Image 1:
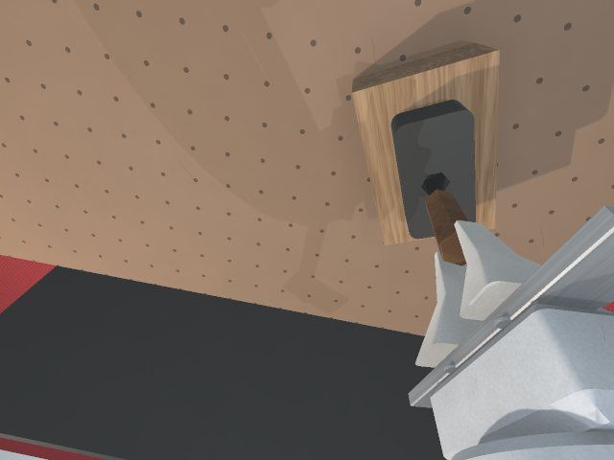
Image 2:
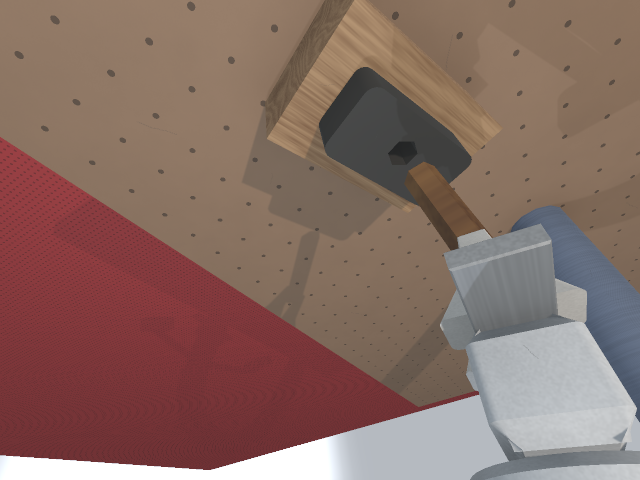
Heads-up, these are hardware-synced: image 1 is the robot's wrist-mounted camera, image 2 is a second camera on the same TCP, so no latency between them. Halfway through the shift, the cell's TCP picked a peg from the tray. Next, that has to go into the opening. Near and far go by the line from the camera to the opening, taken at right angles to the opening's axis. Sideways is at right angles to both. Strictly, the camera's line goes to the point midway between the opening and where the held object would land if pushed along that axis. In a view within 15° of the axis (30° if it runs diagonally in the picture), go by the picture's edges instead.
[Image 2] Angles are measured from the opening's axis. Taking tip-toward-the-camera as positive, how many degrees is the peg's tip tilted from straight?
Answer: 9 degrees
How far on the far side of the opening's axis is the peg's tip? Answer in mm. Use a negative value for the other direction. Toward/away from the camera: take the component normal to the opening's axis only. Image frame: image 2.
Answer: -1
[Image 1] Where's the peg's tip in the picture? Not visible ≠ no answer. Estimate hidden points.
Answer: [439, 202]
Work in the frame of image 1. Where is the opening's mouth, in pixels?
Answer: [435, 184]
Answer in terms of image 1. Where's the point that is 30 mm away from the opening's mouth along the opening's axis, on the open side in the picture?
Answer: [445, 207]
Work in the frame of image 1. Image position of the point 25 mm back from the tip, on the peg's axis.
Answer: [446, 218]
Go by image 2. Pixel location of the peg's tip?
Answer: [418, 174]
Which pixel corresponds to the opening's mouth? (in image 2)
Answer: [402, 153]
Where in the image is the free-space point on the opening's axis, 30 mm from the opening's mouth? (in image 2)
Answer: [420, 186]
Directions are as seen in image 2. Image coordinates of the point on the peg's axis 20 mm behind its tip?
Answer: [437, 200]
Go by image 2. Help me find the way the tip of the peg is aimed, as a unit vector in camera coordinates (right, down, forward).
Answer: [-0.31, -0.75, 0.58]
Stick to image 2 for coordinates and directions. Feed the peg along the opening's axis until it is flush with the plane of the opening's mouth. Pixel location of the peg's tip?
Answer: [405, 150]
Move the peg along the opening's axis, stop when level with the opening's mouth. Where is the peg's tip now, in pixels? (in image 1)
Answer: [432, 185]
